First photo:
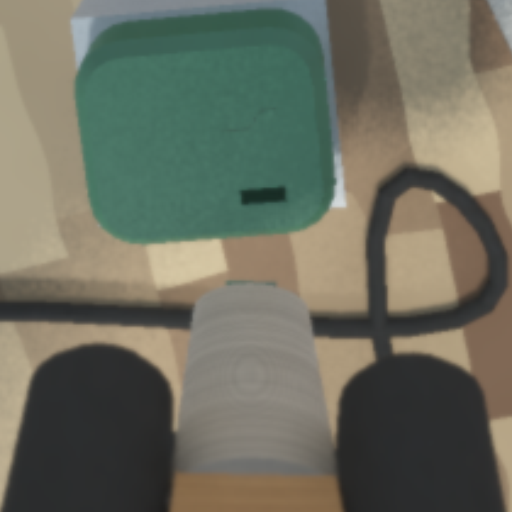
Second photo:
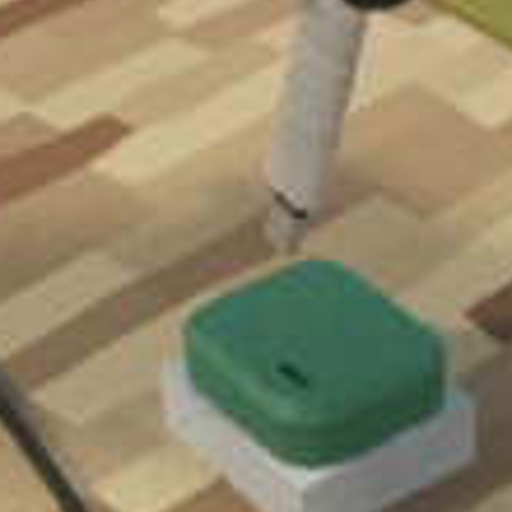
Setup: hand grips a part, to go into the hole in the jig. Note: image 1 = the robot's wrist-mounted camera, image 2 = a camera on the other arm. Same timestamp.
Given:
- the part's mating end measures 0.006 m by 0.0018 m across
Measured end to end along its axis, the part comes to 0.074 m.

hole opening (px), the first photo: [263, 196]
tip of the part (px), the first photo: [250, 288]
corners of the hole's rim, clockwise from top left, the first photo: [240, 190], [285, 186], [287, 201], [241, 205]
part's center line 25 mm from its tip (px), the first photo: [252, 363]
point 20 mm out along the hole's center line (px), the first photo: [260, 276]
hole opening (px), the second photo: [296, 374]
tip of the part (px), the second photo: [280, 245]
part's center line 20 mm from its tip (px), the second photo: [311, 111]
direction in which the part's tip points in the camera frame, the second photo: [-0.25, 0.76, 0.61]
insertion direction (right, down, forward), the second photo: [0.01, 0.70, 0.72]
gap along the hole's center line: 22 mm
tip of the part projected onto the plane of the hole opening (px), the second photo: [289, 372]
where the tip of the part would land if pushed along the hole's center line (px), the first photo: [255, 199]
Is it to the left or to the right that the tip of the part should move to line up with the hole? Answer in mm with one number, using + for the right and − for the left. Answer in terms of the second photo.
1
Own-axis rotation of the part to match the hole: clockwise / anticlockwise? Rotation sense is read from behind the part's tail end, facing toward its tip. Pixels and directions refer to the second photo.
anticlockwise
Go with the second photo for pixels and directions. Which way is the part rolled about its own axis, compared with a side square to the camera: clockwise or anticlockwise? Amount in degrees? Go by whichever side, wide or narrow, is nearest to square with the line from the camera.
Hard to tell from this view: somewhere between 0° and 43° anticlockwise. I'd look again from closer, or from another side.
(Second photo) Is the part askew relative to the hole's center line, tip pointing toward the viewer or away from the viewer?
toward
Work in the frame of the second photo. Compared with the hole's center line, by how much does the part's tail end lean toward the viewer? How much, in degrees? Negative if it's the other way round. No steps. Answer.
-6
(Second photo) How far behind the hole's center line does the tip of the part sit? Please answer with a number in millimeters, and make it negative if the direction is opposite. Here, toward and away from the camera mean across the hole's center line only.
1
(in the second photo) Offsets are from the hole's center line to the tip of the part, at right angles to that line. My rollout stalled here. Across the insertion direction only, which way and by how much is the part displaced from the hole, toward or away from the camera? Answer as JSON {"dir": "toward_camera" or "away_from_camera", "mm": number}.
{"dir": "away_from_camera", "mm": 1}
